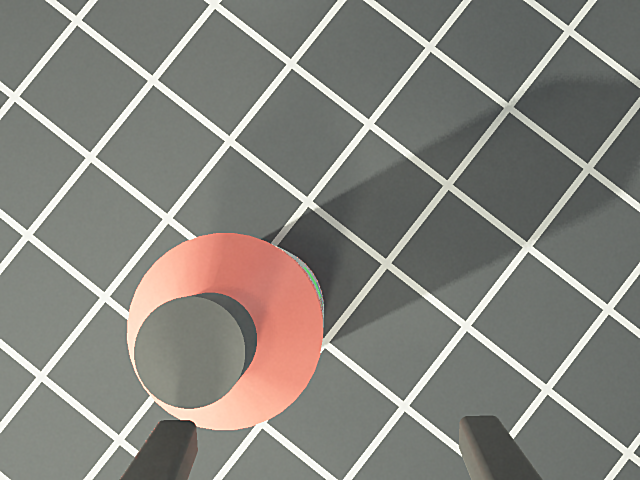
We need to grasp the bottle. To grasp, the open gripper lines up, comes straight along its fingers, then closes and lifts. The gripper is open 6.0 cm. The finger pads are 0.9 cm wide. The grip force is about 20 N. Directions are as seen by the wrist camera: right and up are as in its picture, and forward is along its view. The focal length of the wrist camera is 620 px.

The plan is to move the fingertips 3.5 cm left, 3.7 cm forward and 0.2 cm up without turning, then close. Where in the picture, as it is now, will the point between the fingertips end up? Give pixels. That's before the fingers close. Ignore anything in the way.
[203, 390]

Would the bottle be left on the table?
Yes.

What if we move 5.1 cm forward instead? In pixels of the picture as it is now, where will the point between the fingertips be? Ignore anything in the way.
[325, 384]

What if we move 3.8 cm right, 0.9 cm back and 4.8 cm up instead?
[506, 224]

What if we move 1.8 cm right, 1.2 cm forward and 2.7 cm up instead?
[398, 313]

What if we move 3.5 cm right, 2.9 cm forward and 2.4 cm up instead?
[453, 314]

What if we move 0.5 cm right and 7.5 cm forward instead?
[338, 368]

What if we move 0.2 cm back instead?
[328, 439]
